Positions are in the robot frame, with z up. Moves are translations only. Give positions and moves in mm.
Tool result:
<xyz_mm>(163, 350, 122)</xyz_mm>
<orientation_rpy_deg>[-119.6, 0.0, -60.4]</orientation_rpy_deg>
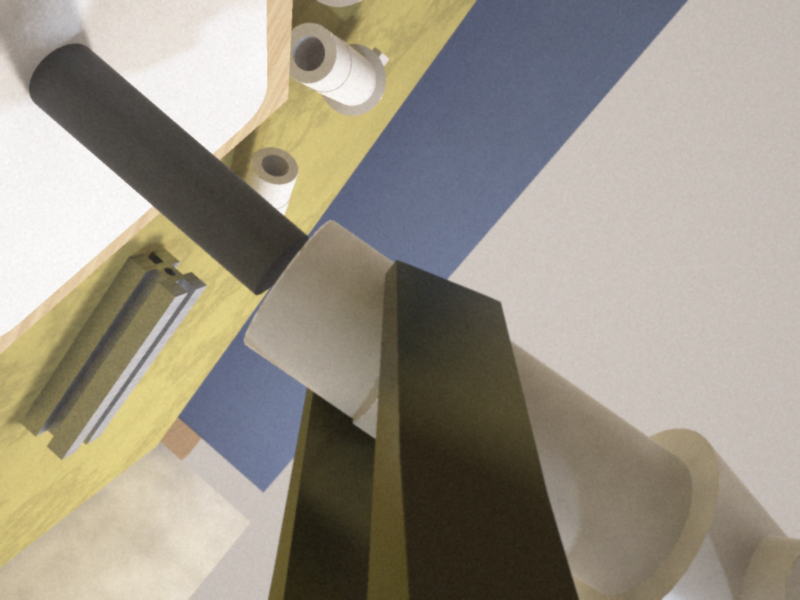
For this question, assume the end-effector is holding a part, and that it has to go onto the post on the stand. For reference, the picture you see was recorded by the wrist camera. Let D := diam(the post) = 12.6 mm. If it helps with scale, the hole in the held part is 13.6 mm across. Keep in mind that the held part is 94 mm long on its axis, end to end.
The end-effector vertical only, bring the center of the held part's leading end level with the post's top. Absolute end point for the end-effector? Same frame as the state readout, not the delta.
(163, 350, 119)
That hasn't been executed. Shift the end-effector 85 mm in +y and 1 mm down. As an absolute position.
(163, 435, 121)
